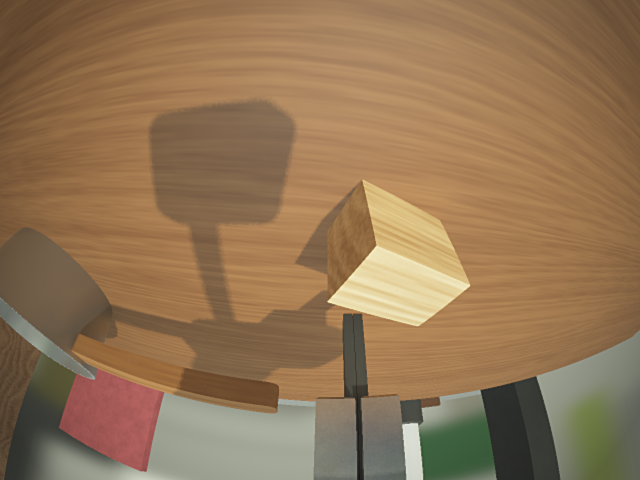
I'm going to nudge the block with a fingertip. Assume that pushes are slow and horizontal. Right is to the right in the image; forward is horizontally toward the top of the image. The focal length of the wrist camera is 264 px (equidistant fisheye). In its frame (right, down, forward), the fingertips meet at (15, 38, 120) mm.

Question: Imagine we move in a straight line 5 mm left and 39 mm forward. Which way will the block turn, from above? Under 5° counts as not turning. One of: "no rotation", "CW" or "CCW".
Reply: CW
